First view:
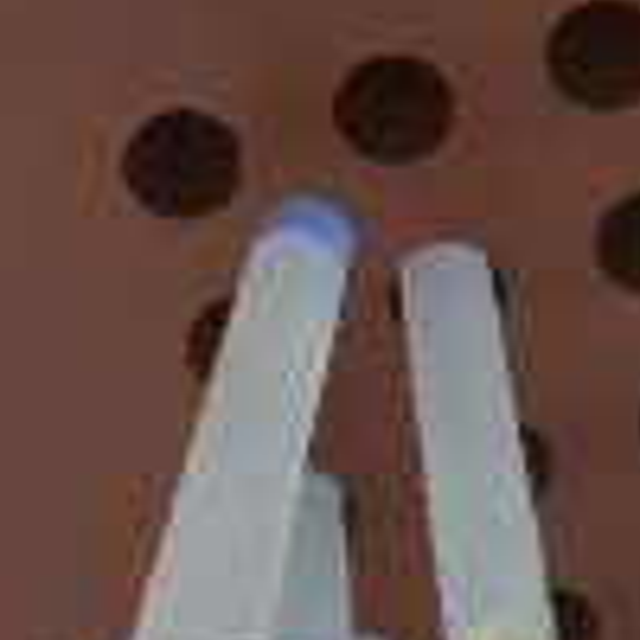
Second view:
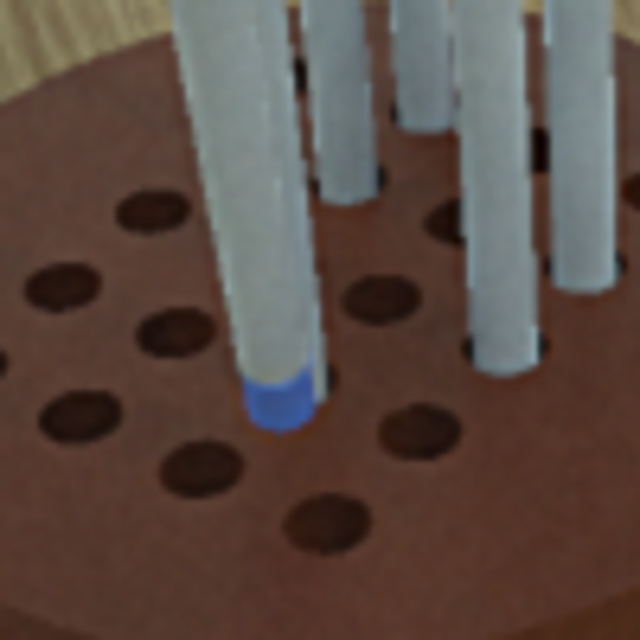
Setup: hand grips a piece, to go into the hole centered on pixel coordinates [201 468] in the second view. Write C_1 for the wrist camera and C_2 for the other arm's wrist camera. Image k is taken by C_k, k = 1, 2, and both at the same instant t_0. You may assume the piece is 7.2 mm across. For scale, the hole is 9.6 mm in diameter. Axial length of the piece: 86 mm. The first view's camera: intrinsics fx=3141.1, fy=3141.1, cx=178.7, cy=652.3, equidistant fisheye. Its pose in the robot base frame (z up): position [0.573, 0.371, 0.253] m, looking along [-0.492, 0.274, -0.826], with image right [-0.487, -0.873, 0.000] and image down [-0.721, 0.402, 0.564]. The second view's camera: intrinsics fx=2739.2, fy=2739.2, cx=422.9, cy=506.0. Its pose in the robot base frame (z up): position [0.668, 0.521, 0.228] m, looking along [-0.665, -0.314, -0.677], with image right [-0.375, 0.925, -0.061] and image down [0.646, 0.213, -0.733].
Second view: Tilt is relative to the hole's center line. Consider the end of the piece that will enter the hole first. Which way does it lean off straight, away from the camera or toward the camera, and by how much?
Away from the camera, 10°

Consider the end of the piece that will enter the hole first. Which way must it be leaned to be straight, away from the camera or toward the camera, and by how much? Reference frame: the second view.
Toward the camera, 10°

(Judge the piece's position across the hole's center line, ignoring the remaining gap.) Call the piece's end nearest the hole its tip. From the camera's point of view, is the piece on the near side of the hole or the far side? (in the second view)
The near side.

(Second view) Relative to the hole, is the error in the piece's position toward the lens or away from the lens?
Toward the lens

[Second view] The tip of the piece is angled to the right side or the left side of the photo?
It is angled to the right side.
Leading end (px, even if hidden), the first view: (304, 239)
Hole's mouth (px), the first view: (393, 109)
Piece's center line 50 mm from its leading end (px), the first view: (232, 515)
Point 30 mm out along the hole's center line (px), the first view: (419, 288)
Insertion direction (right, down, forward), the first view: [0.00, -0.56, 0.83]
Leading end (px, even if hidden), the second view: (282, 409)
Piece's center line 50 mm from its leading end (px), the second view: (220, 62)
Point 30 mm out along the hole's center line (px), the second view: (166, 248)
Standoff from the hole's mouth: 8.9 mm
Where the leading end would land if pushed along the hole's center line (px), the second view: (290, 472)
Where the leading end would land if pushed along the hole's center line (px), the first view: (300, 188)

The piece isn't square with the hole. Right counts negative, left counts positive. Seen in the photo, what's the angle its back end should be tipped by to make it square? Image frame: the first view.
-6°
